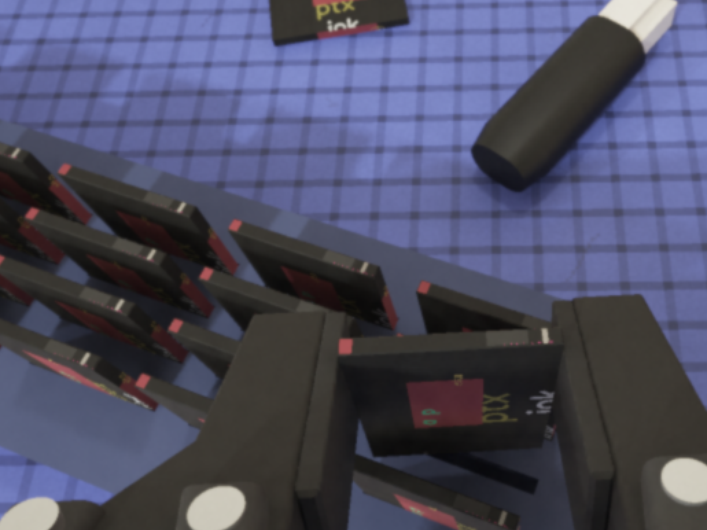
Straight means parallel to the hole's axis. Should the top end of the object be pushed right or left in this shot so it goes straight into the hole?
Left.

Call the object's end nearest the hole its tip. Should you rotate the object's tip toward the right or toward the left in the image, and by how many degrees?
Toward the right, 2°

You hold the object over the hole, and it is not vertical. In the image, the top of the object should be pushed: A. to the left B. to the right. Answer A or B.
A

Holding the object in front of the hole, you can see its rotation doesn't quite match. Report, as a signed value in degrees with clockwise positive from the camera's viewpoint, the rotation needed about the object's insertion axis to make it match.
+24 degrees

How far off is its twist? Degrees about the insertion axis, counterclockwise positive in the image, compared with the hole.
+24

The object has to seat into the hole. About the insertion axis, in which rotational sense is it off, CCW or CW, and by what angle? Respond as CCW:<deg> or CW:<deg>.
CCW:24

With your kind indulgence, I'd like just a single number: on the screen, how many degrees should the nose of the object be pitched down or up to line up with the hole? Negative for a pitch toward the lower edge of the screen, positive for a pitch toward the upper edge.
+6°

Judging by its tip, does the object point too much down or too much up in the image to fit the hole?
down
